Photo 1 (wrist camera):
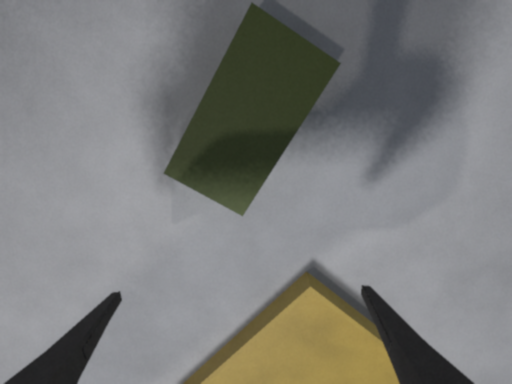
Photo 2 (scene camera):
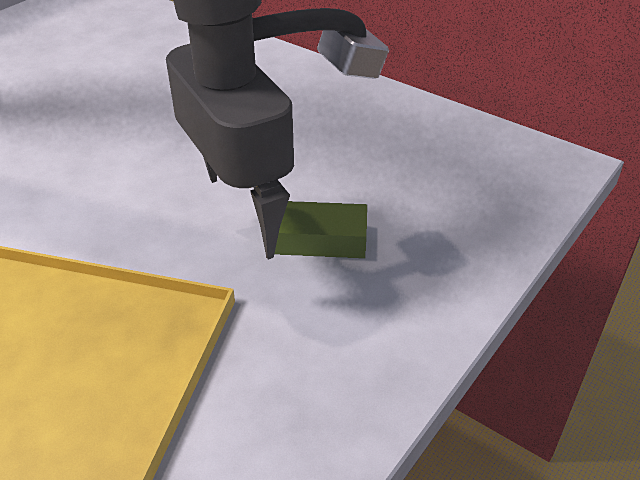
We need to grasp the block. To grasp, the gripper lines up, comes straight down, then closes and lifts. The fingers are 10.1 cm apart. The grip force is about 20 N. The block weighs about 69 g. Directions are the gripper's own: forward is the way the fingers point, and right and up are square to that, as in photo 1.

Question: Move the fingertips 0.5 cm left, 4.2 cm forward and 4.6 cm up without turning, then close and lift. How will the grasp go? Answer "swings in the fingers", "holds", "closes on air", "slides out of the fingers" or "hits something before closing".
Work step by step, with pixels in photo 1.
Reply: Open fingertips: (128, 163) and (332, 157)
Their height above the table: 0.7 cm
Way in: clear.
The fingers overlap it by 1.7 cm from their tips.
Width at the pads: 4.9 cm
Once gripped, the pads press on it about 15° from head-on.
Weight: about 69 g
Center of mass: (247, 118), 2.6 cm horizontally from the middle of where it's gripped
The pads can hold that.
Answer: holds
